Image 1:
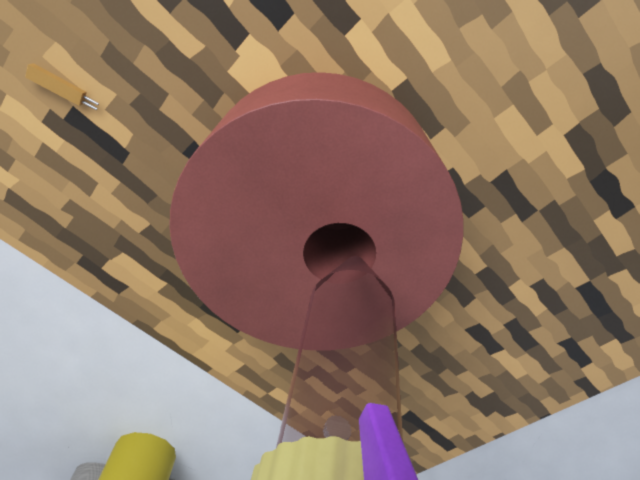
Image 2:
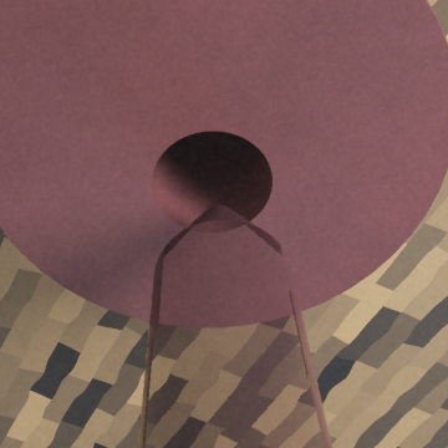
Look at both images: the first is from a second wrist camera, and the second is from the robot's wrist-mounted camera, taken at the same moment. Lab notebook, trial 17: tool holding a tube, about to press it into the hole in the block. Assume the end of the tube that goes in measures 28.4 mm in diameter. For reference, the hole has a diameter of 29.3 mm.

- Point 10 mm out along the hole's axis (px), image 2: (213, 207)

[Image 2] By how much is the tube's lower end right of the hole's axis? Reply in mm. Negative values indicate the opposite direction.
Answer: 1.2

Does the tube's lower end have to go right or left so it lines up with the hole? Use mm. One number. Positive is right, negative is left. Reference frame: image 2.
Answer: -1.2
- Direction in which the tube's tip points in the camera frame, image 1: [0.12, -0.49, 0.86]

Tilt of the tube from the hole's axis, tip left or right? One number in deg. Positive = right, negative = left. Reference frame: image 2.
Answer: 0

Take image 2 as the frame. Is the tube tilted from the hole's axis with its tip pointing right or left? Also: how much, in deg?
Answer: 0 degrees
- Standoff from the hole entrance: 5.5 mm
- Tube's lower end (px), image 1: (355, 263)
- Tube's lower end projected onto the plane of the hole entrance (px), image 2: (218, 204)
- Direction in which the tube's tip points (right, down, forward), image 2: [-0.01, -0.41, 0.91]

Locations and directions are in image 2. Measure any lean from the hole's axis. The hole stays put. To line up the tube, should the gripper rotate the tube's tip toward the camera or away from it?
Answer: Rotate the tip 6° toward the camera.
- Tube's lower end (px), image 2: (218, 217)
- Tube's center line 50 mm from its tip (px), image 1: (347, 359)
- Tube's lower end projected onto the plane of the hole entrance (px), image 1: (354, 255)
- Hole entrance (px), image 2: (212, 184)
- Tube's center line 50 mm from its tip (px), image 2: (228, 361)
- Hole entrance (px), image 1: (339, 254)

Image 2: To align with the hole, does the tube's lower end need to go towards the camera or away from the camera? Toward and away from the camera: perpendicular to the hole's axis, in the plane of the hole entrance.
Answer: Towards

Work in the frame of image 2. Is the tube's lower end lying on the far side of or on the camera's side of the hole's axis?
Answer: Far side
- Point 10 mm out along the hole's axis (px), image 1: (339, 269)
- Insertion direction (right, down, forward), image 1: [0.03, -0.53, 0.85]
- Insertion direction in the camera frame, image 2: [-0.01, -0.50, 0.87]
